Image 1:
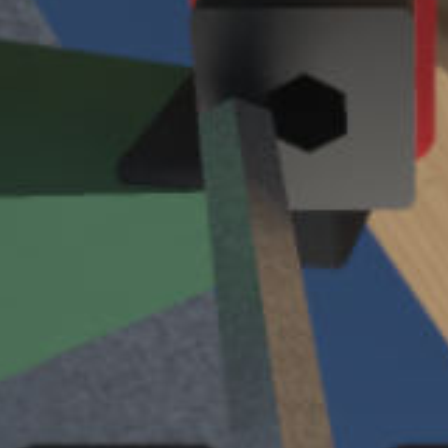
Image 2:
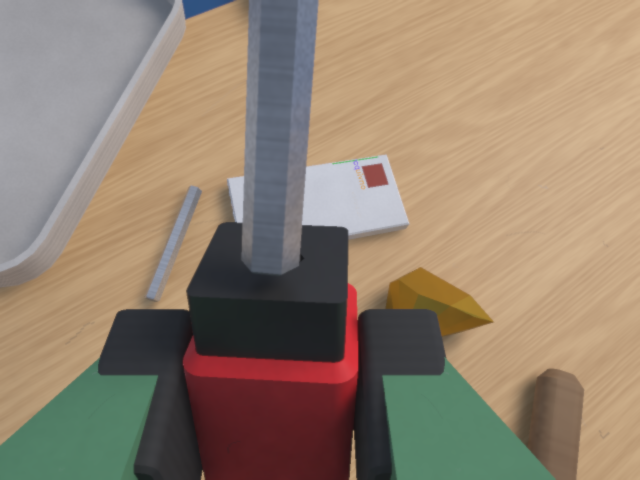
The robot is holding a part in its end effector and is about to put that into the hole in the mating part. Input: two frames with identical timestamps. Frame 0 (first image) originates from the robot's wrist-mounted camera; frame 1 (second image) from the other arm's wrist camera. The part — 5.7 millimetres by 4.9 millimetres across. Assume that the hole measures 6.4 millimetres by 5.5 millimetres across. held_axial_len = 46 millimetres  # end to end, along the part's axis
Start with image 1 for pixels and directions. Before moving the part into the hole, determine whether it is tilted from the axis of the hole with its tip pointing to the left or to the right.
Left

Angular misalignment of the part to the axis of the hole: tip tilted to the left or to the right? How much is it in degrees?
11° left

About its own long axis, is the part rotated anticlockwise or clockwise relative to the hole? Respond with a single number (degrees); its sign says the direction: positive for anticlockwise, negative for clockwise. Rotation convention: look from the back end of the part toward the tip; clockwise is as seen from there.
0

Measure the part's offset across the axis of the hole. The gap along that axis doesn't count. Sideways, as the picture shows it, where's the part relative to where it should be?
Too far left

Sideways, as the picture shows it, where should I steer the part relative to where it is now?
Further right

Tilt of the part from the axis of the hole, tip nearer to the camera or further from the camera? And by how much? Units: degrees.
1° nearer

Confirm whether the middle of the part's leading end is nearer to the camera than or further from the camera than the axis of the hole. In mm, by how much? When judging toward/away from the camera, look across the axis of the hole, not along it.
1.3 mm further

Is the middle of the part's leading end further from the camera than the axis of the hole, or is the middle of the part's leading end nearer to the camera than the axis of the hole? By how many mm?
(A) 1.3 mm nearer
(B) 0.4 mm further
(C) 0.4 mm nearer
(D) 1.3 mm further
D
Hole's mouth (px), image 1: (306, 114)
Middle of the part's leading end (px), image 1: (235, 130)
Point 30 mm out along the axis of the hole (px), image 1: (262, 398)
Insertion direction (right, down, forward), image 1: [0.00, -0.55, 0.84]
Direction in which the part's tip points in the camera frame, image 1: [-0.18, -0.59, 0.79]
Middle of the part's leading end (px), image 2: (270, 266)
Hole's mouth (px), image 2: (275, 257)
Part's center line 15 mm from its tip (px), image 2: (278, 109)
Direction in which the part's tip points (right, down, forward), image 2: [-0.08, 0.94, 0.34]
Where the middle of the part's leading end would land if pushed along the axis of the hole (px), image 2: (270, 282)
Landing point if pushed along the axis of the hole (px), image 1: (239, 116)

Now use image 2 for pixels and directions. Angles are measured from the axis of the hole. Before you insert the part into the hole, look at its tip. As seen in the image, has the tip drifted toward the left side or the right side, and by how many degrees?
The left side, 5 degrees
